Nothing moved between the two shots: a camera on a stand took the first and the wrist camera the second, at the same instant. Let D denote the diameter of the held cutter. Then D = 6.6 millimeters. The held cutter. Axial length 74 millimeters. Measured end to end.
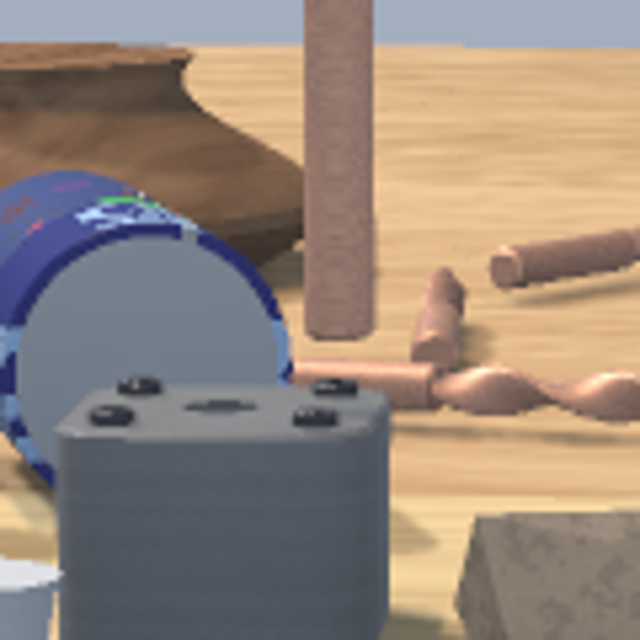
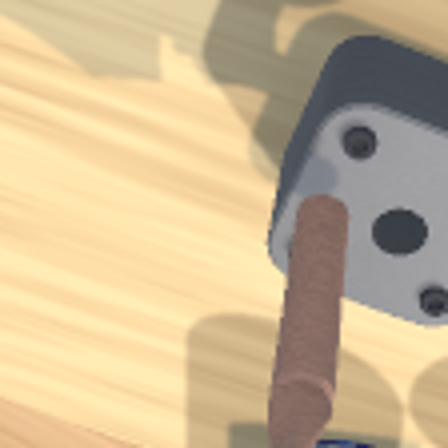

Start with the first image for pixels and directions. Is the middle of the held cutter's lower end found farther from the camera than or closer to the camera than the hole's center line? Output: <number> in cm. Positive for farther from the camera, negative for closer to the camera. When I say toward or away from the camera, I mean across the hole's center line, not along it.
-0.42
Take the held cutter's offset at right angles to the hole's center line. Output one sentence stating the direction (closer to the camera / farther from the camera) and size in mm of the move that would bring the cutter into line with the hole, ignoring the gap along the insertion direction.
Move it 4.2 mm farther from the camera.
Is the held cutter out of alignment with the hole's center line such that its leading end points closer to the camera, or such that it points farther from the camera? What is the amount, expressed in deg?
Closer, 1.9°
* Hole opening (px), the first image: (221, 406)
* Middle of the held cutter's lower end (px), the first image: (339, 338)
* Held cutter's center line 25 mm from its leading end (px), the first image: (338, 64)
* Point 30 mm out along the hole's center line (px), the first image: (220, 85)
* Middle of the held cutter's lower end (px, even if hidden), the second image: (322, 213)
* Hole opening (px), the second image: (399, 232)
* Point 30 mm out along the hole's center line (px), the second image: (396, 380)
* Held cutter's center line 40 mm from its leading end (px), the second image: (296, 445)
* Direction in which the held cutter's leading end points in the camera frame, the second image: [0.12, -0.55, 0.82]
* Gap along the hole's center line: 0.70 cm
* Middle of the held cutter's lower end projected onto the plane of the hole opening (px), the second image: (326, 184)
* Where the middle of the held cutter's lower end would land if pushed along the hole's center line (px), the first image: (339, 412)
